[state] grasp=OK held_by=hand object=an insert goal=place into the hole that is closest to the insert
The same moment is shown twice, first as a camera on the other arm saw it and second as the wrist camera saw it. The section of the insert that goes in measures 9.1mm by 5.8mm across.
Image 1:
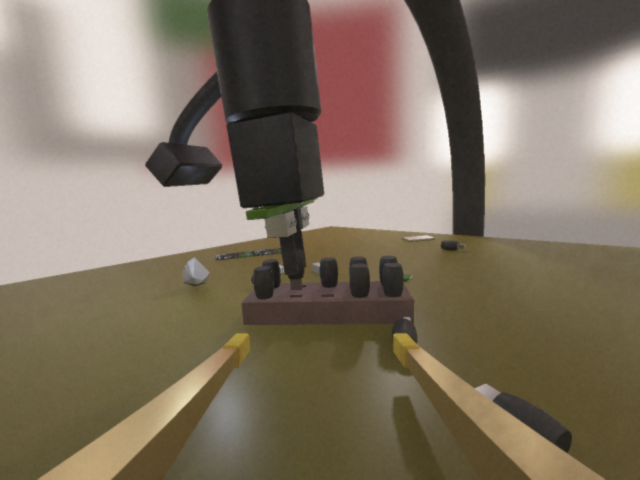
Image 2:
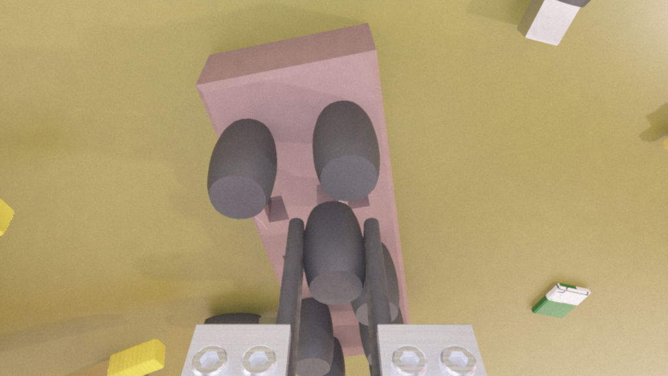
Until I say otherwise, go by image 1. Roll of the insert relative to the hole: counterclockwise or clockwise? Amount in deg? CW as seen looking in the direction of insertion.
Counterclockwise, 4 degrees
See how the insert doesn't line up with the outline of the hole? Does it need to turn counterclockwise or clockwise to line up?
clockwise
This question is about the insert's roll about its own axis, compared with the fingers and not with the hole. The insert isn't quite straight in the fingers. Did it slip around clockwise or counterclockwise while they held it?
It slipped around counterclockwise, 14 degrees.
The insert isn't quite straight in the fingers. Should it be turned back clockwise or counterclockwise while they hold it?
It should be turned back clockwise, 14 degrees.
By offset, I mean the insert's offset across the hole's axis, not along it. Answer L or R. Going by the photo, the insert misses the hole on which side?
L
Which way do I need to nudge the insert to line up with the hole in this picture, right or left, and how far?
Right, 3.4 mm
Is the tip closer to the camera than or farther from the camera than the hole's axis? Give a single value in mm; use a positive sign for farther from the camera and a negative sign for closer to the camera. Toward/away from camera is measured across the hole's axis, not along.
-6.7
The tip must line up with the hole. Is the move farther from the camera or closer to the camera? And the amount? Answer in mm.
Farther, 6.7 mm
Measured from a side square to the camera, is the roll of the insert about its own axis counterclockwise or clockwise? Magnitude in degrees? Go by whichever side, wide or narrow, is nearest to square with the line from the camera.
Can't tell exactly from this view: somewhere between 26 degrees clockwise and 16 degrees counterclockwise. A closer look or another angle would help.
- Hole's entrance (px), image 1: (300, 286)
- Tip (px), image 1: (296, 288)
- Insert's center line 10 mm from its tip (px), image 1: (295, 277)
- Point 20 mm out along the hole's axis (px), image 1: (299, 263)
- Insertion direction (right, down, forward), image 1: [0.05, 0.98, 0.18]
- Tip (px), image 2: (330, 194)
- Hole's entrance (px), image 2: (357, 195)
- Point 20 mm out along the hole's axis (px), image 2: (363, 247)
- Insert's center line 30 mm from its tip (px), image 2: (335, 279)
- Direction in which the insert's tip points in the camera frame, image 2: [-0.04, -0.63, 0.77]
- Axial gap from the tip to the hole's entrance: 0.2 mm
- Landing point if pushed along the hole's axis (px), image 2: (330, 194)
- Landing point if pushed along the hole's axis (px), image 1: (296, 289)
